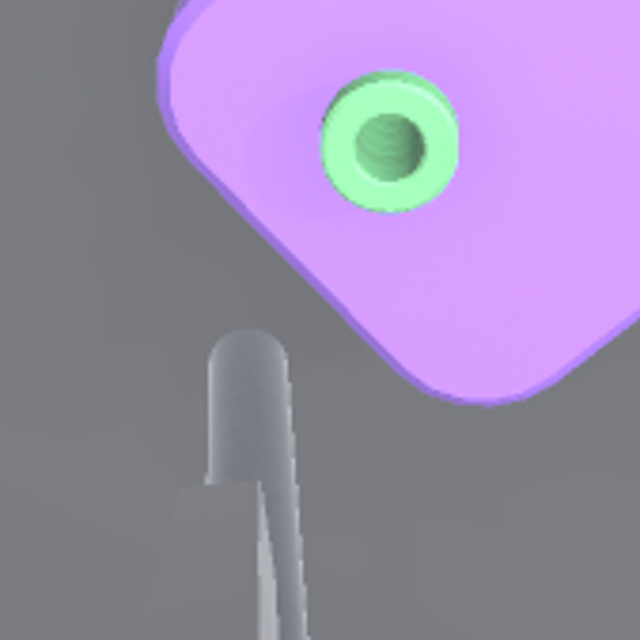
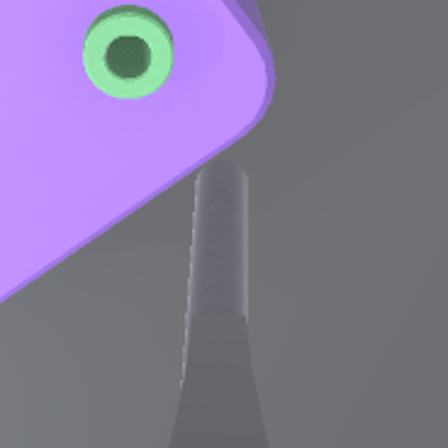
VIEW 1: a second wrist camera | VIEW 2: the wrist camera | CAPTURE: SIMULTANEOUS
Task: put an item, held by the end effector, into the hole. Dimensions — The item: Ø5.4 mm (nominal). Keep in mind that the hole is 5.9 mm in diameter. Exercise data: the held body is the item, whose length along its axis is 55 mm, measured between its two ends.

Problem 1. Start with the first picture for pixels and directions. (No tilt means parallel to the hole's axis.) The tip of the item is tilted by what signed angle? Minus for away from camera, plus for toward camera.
-4°

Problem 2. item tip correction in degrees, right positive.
5

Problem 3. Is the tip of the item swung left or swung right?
It's swung left.

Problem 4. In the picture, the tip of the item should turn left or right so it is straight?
right

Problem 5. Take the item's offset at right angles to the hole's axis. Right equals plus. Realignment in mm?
8.8 mm

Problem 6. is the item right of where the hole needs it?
no

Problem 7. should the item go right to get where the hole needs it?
yes

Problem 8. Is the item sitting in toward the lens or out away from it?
out

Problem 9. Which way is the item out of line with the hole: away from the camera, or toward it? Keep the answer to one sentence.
It is out of line away from the camera.
